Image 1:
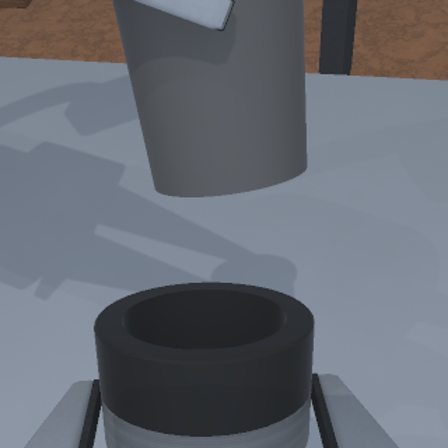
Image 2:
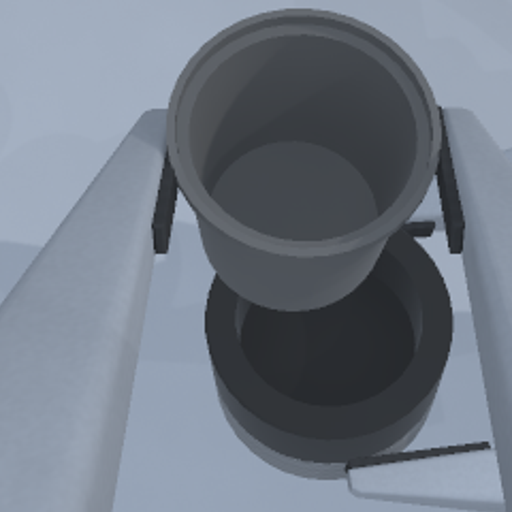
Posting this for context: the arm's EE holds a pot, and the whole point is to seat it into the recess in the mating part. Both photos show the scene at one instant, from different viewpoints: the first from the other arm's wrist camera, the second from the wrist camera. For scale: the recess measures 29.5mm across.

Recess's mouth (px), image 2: (329, 314)
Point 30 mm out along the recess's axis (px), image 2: (334, 227)

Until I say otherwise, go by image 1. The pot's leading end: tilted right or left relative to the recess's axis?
Right

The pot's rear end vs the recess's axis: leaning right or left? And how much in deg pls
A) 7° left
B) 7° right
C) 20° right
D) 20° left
A
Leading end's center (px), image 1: (230, 175)
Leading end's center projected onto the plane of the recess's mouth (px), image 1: (231, 306)
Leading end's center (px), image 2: (292, 221)

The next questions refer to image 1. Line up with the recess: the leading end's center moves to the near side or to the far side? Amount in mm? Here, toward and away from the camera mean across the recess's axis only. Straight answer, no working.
Near side, 5 mm

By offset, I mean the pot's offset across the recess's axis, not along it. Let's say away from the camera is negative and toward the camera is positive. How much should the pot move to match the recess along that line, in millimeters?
+5 mm
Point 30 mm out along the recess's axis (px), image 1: (199, 140)
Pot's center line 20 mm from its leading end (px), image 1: (214, 46)
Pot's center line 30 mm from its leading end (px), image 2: (304, 128)
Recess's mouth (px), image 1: (204, 316)

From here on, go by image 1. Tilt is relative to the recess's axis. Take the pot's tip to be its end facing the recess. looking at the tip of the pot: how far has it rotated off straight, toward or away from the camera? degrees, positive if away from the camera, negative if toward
+2°

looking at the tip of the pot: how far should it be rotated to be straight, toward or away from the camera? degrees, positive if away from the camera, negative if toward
-2°
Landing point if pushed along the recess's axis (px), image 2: (293, 289)

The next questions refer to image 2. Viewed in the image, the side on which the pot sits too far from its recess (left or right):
Left

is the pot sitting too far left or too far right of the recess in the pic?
too far left
